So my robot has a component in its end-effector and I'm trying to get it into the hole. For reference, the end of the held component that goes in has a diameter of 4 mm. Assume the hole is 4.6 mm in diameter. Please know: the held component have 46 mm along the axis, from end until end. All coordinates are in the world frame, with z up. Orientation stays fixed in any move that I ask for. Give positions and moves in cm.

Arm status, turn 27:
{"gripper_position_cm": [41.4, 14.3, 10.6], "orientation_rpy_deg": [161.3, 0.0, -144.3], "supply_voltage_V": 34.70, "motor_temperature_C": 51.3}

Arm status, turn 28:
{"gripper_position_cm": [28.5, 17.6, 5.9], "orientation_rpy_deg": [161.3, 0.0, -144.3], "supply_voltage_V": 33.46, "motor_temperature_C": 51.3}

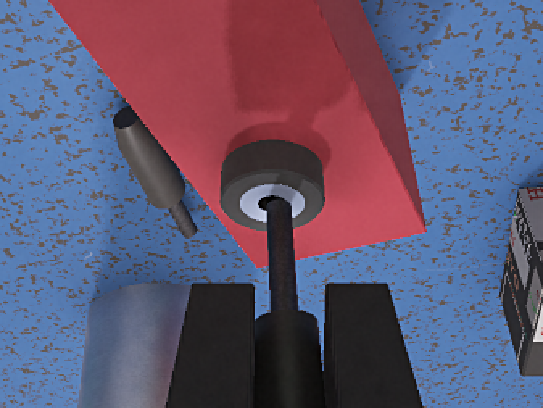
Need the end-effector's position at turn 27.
[41.4, 14.3, 10.6]

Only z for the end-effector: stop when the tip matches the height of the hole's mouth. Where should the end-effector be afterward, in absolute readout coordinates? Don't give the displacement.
[28.5, 17.6, 5.9]

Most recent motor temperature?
51.3 C
